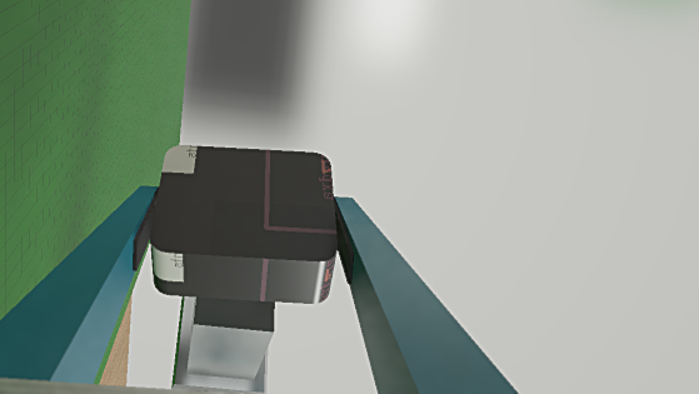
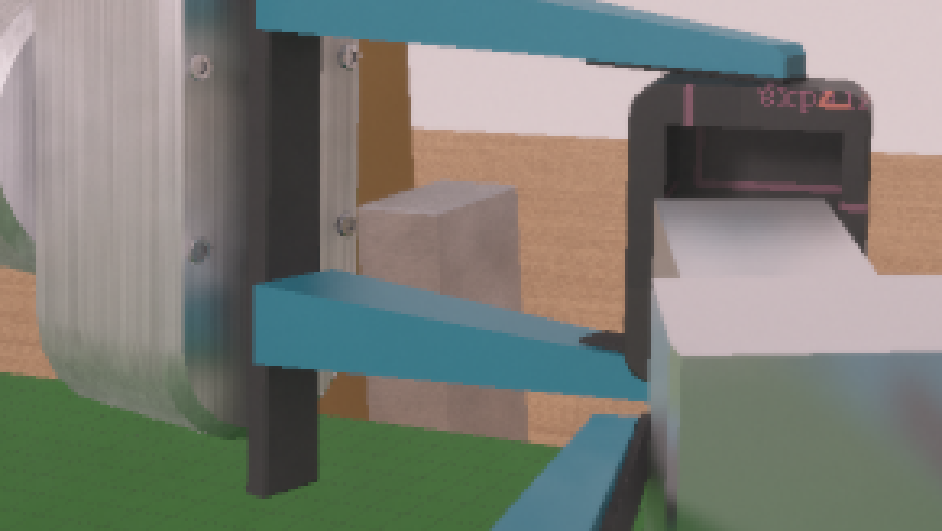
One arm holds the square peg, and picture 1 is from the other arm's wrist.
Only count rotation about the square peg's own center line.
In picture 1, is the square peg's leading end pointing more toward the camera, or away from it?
toward

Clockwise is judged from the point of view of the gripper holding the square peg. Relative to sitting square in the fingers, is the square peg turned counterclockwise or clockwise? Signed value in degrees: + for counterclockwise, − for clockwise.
0
